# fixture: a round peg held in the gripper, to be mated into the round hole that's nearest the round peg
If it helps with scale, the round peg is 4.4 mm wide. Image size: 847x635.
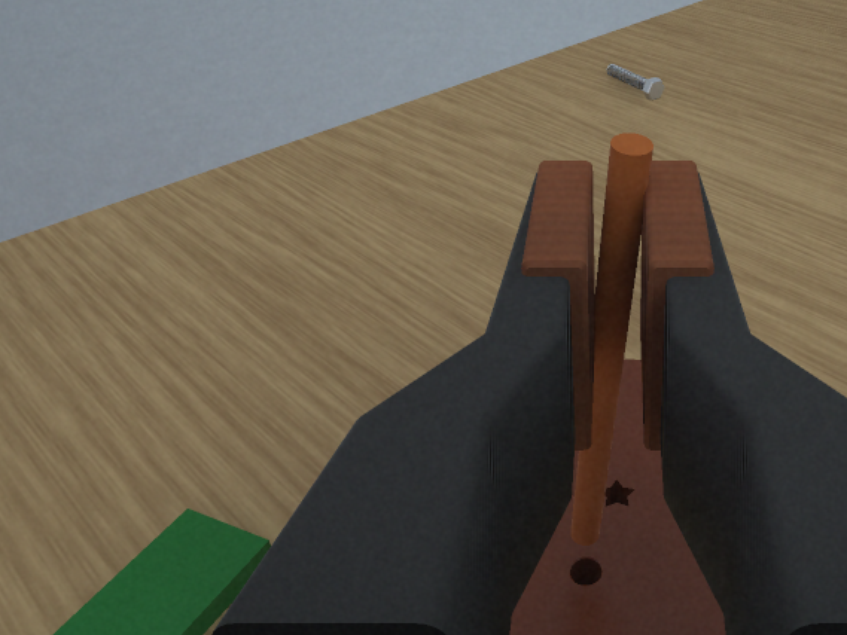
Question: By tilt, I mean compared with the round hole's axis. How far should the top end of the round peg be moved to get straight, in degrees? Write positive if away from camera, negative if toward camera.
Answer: +6°
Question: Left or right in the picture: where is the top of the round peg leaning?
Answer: Right
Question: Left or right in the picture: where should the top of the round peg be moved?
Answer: Left
